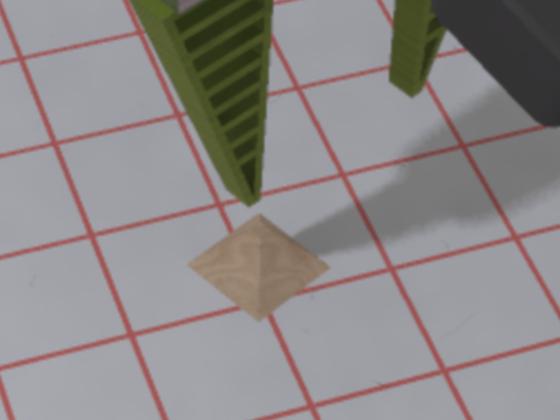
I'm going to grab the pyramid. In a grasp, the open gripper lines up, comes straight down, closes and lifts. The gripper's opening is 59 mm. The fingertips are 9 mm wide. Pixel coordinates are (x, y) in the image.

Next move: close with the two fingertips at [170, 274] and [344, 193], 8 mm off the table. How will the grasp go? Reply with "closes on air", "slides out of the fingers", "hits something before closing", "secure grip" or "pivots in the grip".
slides out of the fingers
